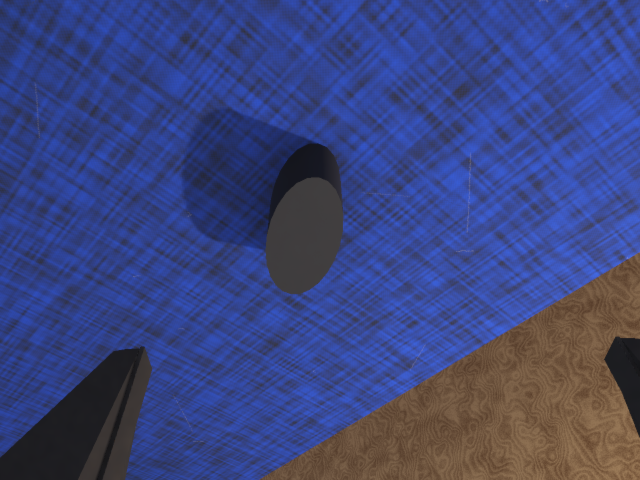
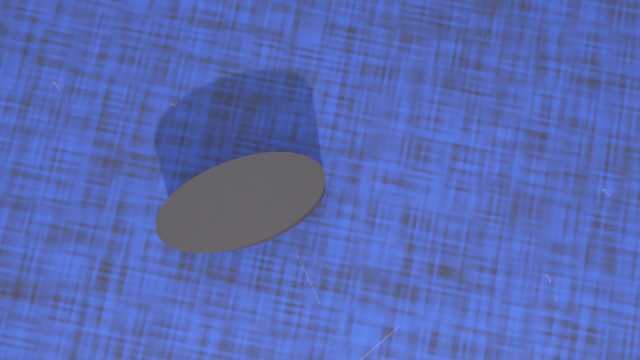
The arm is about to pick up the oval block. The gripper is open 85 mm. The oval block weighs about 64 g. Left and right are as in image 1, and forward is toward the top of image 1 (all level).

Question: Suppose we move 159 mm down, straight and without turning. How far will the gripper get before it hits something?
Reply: All the way
